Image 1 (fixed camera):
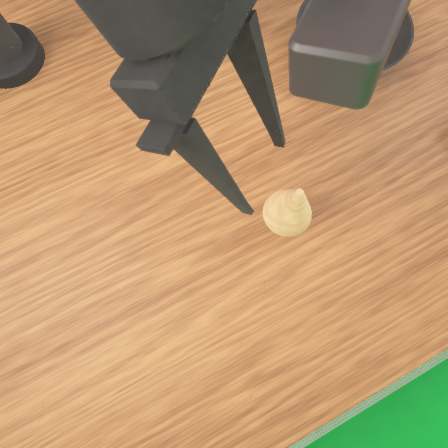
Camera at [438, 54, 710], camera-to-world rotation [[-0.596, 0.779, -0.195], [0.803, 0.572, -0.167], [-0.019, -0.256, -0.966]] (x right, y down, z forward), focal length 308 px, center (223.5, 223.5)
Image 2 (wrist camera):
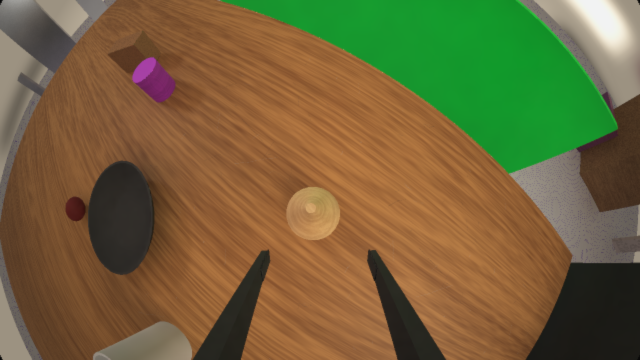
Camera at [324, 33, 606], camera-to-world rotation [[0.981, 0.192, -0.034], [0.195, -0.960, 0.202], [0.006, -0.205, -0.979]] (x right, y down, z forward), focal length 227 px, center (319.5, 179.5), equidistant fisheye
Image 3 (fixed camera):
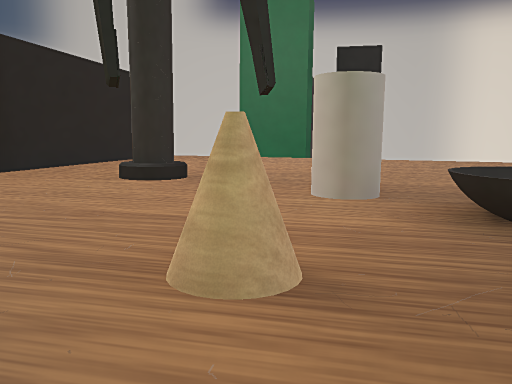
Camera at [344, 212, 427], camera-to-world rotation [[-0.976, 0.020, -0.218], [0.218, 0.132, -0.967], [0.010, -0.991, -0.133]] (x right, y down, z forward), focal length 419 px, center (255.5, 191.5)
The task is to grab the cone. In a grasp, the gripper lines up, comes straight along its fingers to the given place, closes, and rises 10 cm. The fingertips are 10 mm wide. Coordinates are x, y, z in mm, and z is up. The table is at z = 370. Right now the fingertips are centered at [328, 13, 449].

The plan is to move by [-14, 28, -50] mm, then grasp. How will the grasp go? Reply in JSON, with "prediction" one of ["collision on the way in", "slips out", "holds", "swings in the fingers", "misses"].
{"prediction": "holds"}

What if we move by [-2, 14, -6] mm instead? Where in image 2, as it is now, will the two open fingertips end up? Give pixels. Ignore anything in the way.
[272, 234] and [366, 234]

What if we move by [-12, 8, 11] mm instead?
[251, 241] and [355, 242]

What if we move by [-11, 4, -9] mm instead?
[259, 245] and [351, 246]

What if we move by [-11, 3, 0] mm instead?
[255, 247] and [353, 248]

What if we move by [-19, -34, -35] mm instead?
[250, 282] and [328, 284]

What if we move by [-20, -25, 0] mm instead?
[237, 280] and [332, 284]

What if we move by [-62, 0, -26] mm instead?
[208, 232] and [284, 236]
